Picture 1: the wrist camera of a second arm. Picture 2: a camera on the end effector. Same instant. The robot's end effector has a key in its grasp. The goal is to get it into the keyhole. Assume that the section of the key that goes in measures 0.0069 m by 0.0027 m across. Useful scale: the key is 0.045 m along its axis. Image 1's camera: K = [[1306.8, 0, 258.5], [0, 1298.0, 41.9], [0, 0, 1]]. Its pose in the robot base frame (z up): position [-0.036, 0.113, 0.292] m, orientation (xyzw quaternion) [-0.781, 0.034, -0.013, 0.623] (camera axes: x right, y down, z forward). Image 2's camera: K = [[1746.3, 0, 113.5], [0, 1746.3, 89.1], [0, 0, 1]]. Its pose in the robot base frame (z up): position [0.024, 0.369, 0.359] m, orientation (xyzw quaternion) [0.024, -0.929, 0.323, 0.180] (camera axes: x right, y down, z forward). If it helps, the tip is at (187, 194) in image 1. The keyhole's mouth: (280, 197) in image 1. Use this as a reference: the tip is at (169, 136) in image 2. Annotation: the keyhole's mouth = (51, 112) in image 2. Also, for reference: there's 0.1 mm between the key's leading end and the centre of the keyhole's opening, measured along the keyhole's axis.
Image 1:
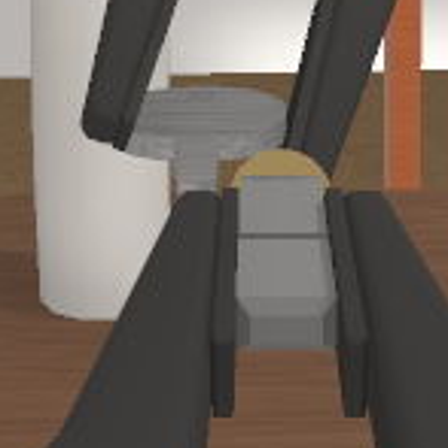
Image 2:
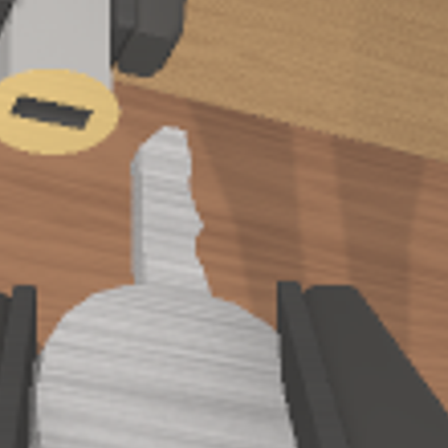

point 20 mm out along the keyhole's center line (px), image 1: (278, 148)
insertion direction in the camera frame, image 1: [0.00, 0.23, -0.97]
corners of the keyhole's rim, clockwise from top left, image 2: (18, 94), (93, 110), (83, 130), (8, 114)

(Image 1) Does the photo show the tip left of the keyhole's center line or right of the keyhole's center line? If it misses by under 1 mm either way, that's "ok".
left

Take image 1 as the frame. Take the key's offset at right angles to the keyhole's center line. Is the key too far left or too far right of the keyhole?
left
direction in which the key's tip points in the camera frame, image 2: [-0.01, -0.77, 0.64]
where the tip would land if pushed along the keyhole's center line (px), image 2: (169, 135)
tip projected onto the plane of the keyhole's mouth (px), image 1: (187, 195)
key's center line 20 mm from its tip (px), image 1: (194, 146)

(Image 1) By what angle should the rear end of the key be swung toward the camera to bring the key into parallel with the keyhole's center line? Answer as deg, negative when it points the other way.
0
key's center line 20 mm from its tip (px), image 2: (176, 313)

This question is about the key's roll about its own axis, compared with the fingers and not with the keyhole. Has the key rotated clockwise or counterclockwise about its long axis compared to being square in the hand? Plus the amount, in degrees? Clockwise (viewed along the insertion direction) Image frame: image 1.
20° clockwise
